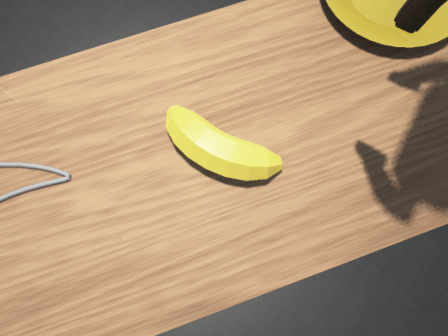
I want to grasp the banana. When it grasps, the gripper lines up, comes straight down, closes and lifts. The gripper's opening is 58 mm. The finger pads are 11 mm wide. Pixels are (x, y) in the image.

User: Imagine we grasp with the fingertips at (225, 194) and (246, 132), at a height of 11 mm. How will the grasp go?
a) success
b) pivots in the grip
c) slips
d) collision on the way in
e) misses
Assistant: a
